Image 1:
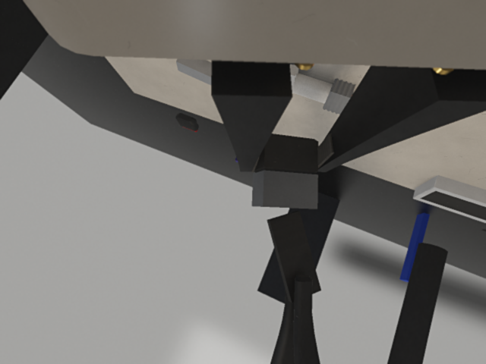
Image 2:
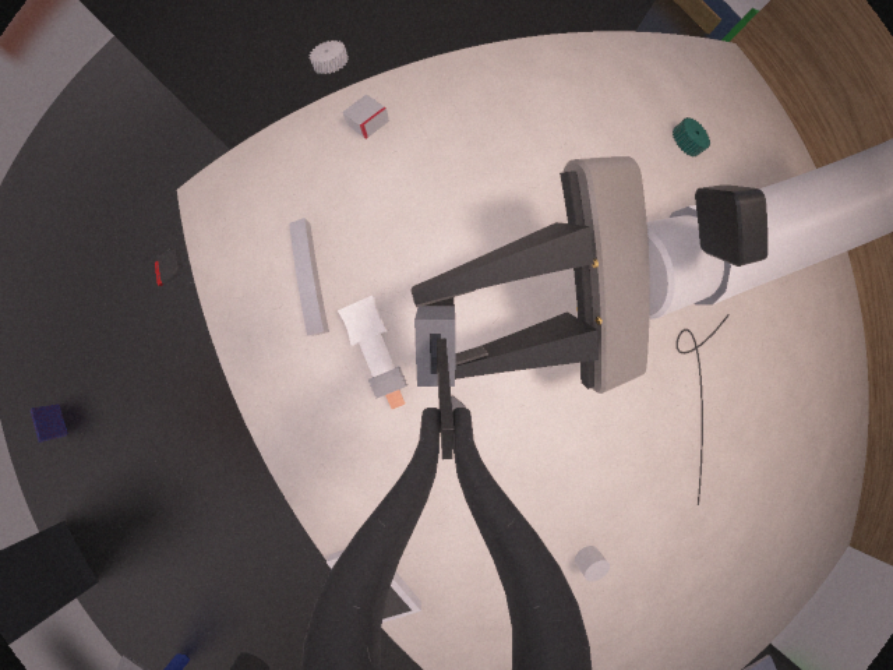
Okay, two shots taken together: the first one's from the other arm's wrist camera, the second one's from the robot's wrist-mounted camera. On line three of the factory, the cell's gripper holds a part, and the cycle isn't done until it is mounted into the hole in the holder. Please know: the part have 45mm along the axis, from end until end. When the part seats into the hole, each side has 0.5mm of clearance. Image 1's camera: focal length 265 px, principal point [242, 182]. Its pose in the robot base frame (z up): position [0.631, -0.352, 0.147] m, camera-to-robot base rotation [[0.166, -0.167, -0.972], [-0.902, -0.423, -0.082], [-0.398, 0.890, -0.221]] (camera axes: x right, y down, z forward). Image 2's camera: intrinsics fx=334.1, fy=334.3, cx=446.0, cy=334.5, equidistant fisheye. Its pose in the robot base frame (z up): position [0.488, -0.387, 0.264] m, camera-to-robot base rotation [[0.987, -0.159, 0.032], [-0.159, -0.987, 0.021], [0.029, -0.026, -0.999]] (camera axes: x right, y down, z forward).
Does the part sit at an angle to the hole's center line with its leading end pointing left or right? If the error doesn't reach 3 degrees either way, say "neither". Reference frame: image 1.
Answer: left
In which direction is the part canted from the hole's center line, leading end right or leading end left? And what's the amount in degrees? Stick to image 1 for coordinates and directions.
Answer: left, 17 degrees
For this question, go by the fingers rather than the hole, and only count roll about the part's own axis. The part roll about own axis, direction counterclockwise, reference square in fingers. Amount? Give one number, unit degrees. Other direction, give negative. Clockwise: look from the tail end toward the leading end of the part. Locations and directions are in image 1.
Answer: 0
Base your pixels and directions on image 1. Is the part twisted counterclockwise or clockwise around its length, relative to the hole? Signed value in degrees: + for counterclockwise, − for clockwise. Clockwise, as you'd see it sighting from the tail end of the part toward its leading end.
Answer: 0
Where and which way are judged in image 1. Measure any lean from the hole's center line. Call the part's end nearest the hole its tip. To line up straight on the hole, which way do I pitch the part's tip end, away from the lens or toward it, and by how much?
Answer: Away from the lens, 5°
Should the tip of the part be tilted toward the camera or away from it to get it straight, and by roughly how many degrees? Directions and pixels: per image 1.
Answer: Away from the camera, 5°
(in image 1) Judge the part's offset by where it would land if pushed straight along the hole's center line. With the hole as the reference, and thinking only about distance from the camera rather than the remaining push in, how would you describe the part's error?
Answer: Closer to the camera than the target
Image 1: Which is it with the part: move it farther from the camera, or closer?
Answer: Move it farther from the camera, 3.0 mm.
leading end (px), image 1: [283, 215]
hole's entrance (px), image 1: [283, 207]
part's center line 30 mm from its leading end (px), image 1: [297, 268]
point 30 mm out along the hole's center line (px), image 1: [282, 261]
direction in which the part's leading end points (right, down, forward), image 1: [-0.26, -0.96, 0.05]
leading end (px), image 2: [441, 355]
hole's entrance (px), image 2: [435, 354]
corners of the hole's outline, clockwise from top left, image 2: [429, 333], [440, 333], [441, 374], [430, 374]
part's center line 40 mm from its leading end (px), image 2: [446, 432]
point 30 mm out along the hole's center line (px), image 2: [433, 389]
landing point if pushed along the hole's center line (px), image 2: [441, 351]
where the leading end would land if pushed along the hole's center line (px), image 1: [283, 207]
